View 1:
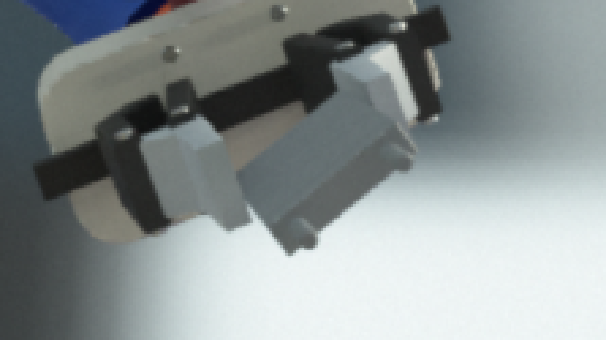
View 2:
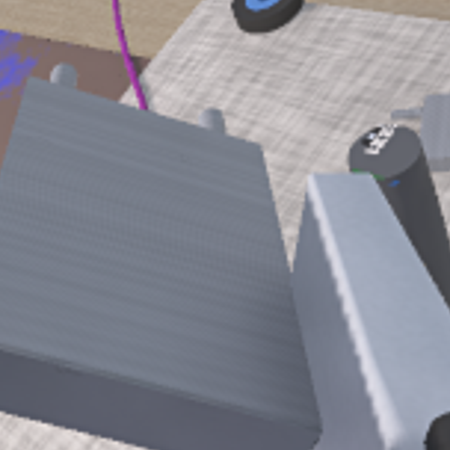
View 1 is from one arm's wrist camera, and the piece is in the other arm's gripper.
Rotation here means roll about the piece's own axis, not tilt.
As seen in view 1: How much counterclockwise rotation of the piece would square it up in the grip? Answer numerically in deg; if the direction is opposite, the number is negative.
-17
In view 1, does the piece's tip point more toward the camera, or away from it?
toward
